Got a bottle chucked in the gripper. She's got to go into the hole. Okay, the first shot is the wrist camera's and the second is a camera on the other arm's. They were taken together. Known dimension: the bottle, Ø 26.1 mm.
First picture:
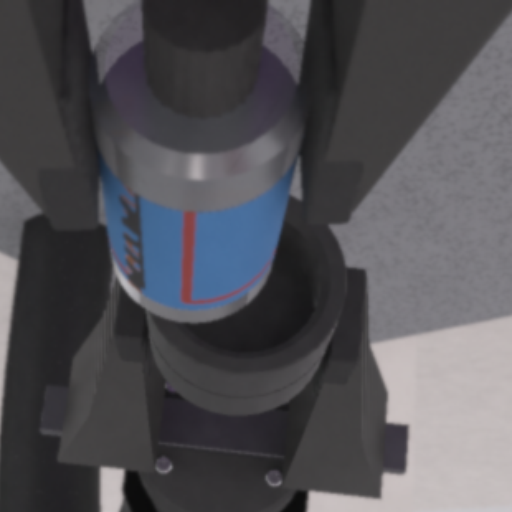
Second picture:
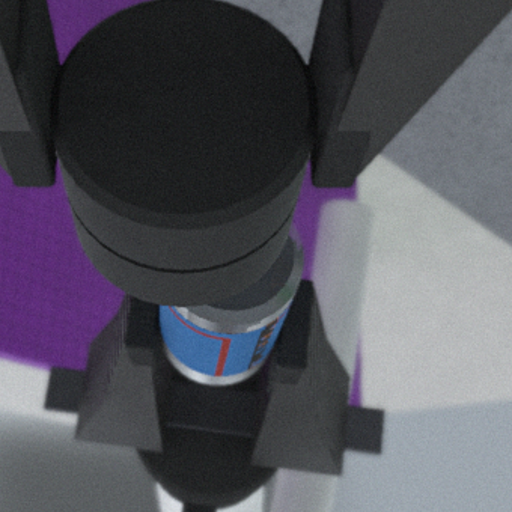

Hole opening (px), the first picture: (244, 276)
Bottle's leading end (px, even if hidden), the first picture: (192, 251)
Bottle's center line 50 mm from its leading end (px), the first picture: (201, 67)
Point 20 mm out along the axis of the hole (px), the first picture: (251, 229)
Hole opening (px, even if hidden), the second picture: (182, 205)
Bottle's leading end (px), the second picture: (232, 252)
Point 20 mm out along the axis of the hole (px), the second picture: (182, 252)
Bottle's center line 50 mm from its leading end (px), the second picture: (216, 332)
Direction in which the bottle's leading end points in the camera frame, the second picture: [-0.01, -0.30, -0.95]
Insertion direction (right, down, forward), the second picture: [-0.03, -0.33, -0.94]
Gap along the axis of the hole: 14 mm
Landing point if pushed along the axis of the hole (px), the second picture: (237, 217)
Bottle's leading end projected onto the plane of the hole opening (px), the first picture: (192, 283)

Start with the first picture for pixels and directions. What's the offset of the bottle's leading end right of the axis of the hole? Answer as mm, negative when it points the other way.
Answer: -9

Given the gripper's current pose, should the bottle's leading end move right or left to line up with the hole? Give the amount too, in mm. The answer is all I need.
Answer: Right, 9 mm

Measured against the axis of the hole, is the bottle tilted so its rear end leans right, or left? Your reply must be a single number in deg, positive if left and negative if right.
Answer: -1.1

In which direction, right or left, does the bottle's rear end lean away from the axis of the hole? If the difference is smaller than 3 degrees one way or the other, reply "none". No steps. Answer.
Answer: none

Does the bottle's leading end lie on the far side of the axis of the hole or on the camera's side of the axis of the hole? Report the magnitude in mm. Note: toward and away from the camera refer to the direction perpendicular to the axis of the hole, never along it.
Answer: Camera's side, 2 mm

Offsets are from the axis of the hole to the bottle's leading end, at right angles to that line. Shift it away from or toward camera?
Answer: Away

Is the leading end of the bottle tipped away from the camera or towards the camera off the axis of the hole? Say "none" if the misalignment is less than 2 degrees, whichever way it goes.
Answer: none

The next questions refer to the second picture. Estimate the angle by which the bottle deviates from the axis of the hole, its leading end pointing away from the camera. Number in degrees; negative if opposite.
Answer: -1.4

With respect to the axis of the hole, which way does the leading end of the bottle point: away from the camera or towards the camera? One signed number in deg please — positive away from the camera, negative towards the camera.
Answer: -1.4
